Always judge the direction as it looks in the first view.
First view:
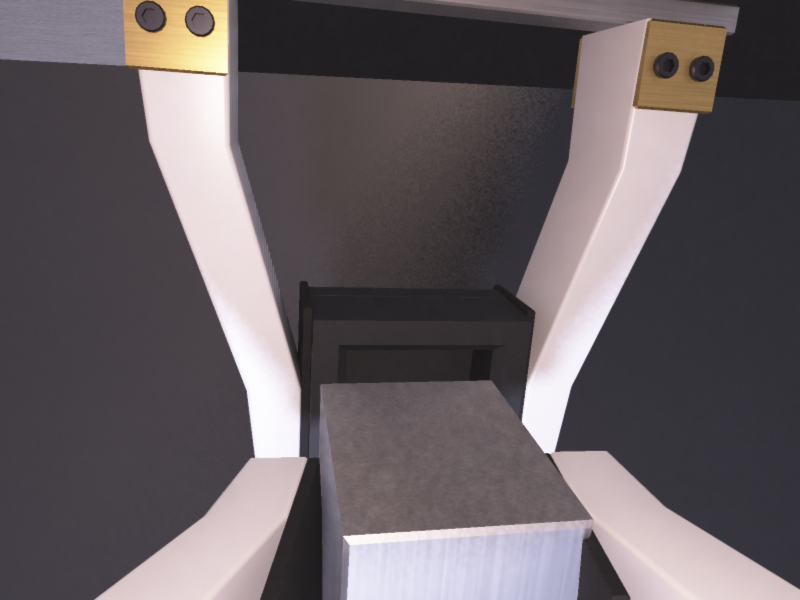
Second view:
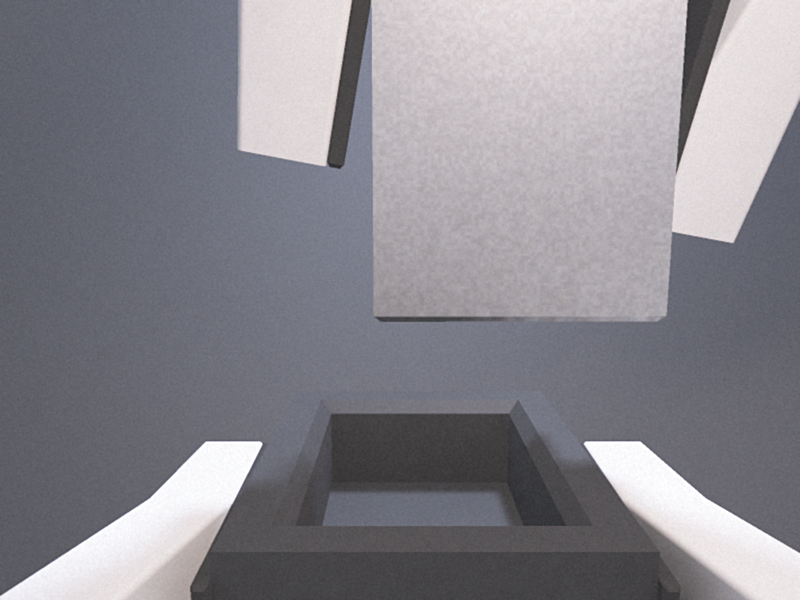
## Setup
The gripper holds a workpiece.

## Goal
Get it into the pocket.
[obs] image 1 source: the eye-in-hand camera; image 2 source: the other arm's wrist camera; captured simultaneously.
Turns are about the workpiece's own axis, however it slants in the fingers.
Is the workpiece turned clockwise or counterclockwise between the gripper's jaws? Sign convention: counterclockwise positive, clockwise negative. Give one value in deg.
-5
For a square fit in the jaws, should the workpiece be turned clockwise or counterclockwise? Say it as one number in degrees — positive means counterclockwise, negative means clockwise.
5
